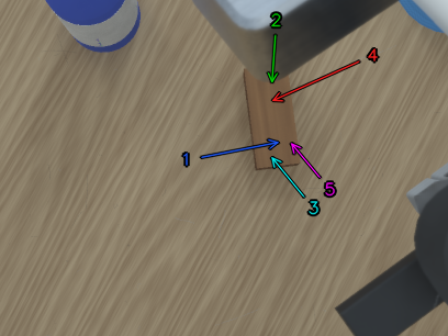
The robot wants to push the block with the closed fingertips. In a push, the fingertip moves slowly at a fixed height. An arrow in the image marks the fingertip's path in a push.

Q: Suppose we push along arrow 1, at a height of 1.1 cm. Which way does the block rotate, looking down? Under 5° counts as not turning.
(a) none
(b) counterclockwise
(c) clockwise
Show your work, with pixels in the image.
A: The push goes from (201, 157) to (277, 142).
In the image, it goes mostly right.
The center of mass is at (271, 117).
The push's line passes below the center of mass.
Pushing right, below the center of mass, turns it counterclockwise.
Answer: b
